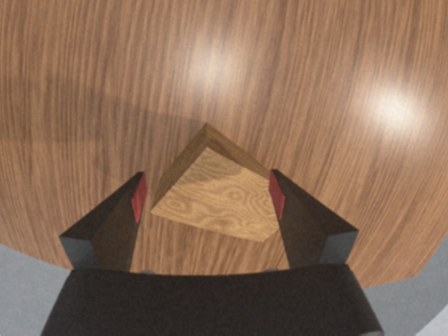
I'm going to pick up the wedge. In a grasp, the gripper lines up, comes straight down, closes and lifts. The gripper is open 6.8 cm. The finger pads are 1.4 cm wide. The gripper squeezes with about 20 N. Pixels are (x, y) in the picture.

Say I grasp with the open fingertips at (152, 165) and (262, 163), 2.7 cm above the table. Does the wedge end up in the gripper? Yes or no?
No
